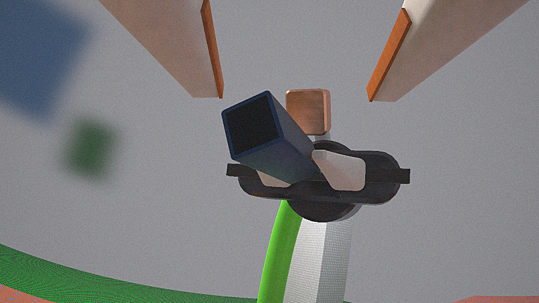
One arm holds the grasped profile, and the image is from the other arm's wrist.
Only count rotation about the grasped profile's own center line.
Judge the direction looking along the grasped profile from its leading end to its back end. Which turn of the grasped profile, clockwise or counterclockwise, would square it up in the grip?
clockwise

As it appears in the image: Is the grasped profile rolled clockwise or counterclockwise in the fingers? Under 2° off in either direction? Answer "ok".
counterclockwise
